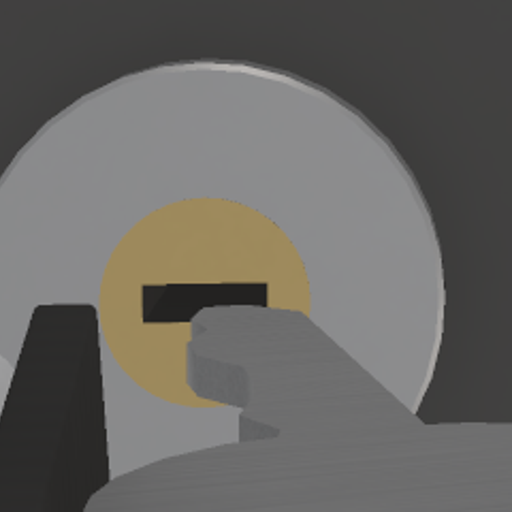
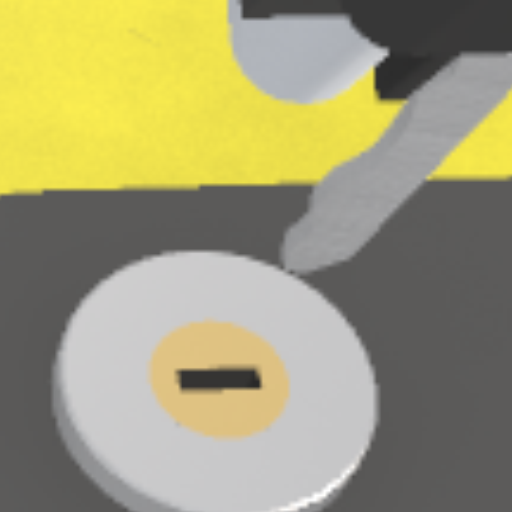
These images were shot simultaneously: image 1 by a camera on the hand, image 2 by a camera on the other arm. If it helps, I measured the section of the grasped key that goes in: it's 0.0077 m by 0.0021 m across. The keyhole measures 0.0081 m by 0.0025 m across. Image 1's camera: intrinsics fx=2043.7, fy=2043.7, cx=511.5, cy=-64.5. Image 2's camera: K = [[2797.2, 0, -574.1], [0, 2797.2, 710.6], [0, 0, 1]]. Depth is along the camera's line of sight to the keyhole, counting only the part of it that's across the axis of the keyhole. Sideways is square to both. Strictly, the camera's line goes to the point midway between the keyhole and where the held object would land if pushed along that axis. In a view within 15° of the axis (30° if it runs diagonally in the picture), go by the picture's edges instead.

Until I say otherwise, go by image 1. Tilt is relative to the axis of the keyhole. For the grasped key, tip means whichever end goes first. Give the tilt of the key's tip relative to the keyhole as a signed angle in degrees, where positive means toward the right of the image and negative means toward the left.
-15°
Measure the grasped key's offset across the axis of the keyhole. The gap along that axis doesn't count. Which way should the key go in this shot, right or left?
It should go left.
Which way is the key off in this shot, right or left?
It's off to the right.
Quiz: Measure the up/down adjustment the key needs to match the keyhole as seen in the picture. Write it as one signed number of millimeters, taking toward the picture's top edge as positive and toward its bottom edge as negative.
-2 mm
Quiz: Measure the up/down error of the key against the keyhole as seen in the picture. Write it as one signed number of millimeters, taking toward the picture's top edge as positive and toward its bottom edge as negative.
+2 mm
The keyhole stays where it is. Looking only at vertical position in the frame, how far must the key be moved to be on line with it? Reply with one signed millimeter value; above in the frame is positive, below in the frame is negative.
-2 mm
